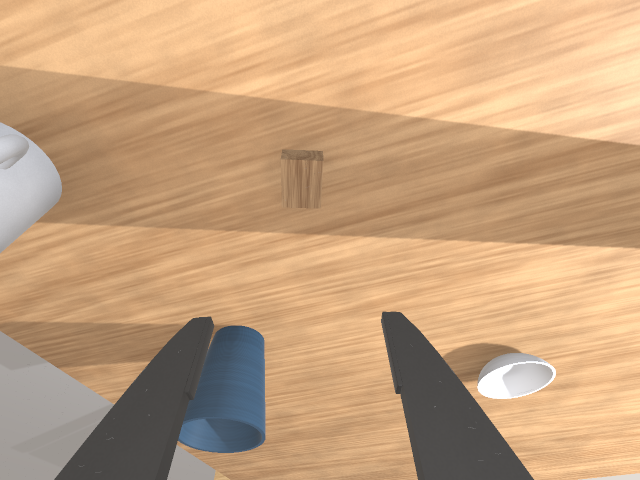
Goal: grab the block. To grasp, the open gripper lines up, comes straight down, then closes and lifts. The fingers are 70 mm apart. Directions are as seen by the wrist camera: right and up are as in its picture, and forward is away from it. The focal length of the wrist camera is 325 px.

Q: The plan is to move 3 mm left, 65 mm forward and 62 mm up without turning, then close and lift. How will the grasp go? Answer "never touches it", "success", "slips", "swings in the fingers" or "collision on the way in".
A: never touches it

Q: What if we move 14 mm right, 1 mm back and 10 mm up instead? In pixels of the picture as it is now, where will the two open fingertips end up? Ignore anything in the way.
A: [246, 296] and [415, 291]

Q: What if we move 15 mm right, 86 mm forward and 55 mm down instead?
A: [276, 371] and [379, 368]

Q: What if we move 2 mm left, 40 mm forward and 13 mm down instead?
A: [233, 327] and [363, 323]
